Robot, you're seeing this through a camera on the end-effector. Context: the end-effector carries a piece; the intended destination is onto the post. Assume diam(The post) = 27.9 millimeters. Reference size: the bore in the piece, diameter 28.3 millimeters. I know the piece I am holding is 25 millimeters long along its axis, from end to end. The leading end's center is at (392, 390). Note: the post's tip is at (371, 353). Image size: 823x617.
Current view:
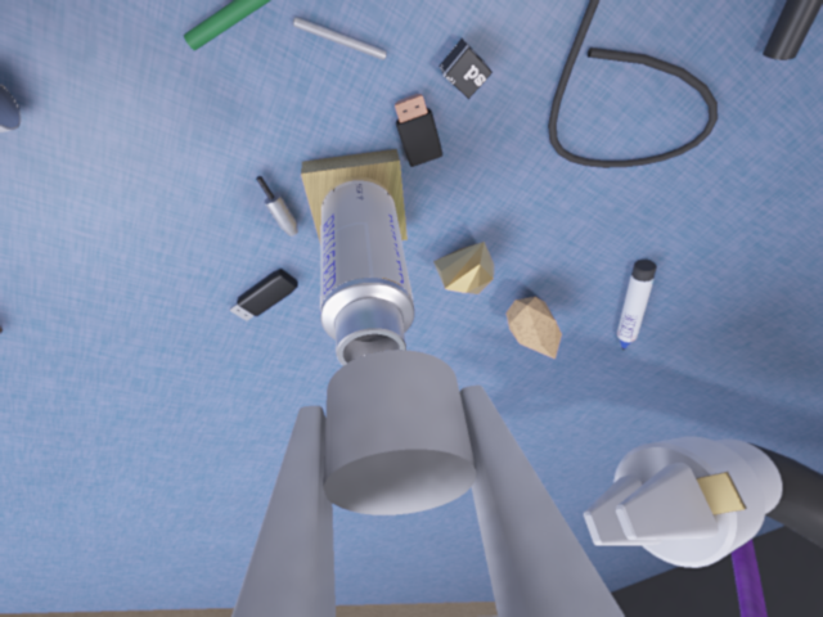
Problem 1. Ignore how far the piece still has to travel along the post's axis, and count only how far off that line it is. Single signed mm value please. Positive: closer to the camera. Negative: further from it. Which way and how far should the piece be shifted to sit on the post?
-42.5
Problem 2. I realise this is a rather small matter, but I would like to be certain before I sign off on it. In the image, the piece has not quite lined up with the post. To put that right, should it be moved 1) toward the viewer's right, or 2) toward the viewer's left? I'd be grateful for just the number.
2
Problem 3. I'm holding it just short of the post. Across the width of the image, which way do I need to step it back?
To the left.
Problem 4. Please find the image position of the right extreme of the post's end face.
(405, 349)
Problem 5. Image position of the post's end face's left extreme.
(337, 356)
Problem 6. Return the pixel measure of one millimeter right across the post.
2.5
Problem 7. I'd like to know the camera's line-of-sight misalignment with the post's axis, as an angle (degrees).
51°
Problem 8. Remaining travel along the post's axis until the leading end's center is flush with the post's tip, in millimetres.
47.1 mm
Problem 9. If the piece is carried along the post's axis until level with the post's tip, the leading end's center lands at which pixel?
(377, 270)
